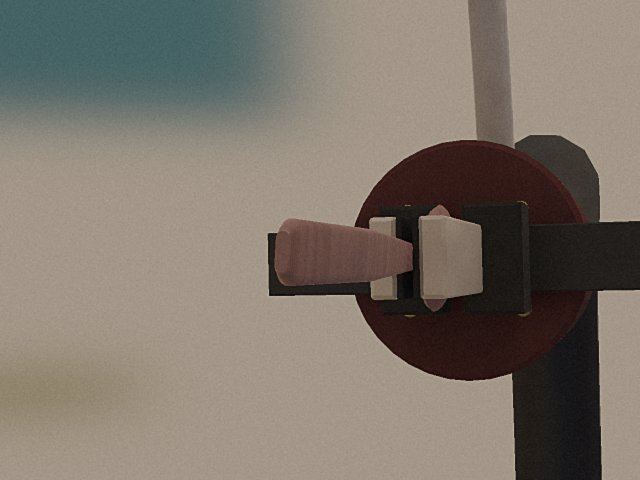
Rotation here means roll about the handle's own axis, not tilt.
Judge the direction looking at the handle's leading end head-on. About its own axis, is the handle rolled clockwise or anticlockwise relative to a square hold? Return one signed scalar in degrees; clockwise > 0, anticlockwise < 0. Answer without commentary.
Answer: 5
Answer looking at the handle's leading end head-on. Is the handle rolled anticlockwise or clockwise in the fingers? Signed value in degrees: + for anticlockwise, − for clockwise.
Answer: -5
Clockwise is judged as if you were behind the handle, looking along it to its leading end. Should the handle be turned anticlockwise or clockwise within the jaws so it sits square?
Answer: clockwise
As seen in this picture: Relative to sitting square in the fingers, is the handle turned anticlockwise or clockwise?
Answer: clockwise
